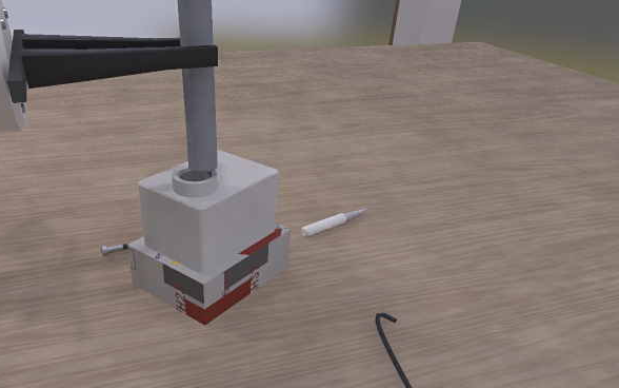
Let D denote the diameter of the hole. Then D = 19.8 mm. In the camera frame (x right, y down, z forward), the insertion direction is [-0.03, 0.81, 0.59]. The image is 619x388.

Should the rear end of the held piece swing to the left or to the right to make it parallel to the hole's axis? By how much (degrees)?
1° right
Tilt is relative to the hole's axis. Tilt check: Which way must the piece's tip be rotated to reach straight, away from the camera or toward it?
The tip must be rotated 4° away from the camera.
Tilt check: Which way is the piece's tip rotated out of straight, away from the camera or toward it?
The tip is rotated 4° toward the camera.
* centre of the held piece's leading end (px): x=203, y=169
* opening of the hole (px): x=194, y=174
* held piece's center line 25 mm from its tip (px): x=201, y=130
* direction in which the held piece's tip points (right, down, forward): [0.00, 0.85, 0.53]
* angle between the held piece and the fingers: 90°
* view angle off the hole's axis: 67°
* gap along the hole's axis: 0.0030 m
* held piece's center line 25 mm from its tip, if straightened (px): x=201, y=131
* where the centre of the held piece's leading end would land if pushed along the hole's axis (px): x=203, y=173
